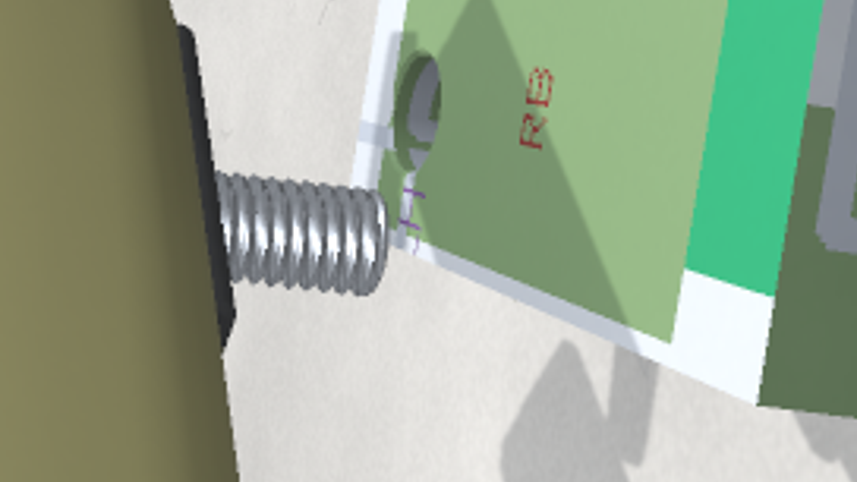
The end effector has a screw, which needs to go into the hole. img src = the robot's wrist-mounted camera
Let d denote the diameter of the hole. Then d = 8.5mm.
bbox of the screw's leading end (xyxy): [354, 190, 390, 296]
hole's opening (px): [413, 112]
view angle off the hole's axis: 67 deg
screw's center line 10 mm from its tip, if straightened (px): [238, 224]

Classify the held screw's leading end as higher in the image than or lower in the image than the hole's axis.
lower

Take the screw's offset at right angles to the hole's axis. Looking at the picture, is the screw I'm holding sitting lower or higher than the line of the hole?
lower
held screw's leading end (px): [371, 243]
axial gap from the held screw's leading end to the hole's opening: 1 mm

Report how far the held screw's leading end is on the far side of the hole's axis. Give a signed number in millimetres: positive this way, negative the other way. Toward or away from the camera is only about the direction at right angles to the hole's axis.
2

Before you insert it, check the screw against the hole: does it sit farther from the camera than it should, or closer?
Farther
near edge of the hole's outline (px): [437, 113]

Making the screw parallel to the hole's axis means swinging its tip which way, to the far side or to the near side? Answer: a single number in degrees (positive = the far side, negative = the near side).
3

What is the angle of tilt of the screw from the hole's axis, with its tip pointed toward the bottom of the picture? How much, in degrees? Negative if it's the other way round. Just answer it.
-1
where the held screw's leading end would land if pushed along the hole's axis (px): [386, 245]
